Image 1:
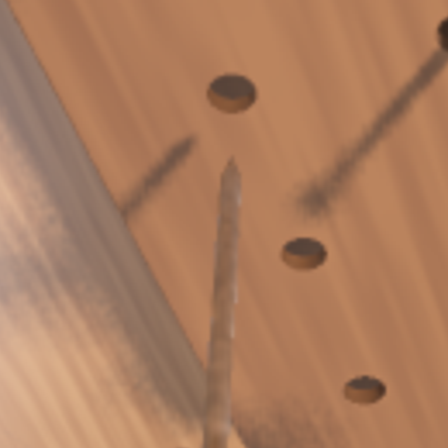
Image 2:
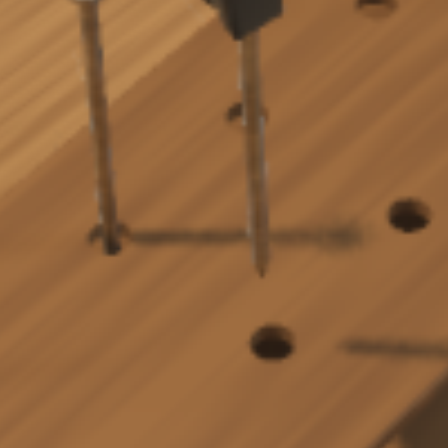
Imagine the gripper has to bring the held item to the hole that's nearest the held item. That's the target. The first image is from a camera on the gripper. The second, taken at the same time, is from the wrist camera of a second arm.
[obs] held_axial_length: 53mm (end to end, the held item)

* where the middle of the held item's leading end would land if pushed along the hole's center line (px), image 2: (263, 345)
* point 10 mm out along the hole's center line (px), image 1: (230, 163)
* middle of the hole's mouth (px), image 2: (272, 342)
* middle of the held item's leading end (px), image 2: (261, 277)
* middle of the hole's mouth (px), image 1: (232, 93)
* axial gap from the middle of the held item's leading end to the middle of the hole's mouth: 10.4 mm

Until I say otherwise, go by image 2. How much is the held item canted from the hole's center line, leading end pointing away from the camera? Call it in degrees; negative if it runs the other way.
2
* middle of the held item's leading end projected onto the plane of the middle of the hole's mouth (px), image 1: (234, 85)
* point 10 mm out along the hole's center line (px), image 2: (272, 277)

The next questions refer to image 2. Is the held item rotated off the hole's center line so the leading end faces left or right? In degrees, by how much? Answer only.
right, 1°
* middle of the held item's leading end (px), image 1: (232, 158)
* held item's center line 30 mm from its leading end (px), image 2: (249, 60)

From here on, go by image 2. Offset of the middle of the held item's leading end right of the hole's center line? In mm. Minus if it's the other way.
-1.0
